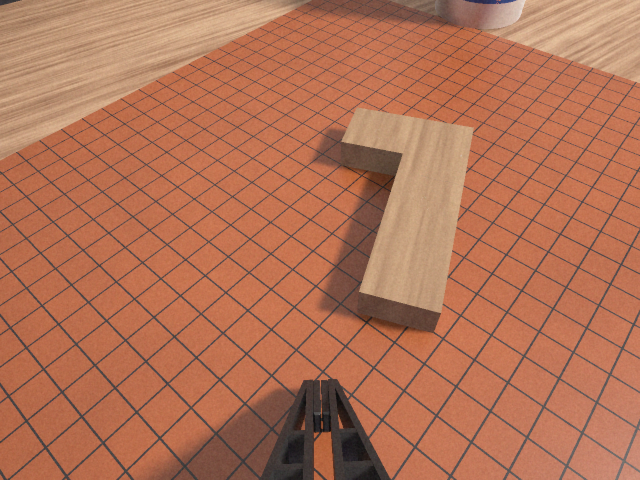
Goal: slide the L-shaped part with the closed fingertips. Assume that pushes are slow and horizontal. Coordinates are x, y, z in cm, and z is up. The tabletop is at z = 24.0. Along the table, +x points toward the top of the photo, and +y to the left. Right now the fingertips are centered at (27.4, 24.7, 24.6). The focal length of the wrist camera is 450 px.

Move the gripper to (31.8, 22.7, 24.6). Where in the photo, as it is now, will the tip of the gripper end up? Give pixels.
(376, 265)

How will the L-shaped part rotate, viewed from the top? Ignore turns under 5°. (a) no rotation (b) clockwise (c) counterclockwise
a

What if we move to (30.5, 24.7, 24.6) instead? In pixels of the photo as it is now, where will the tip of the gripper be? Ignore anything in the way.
(320, 297)

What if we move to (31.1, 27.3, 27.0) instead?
(234, 240)
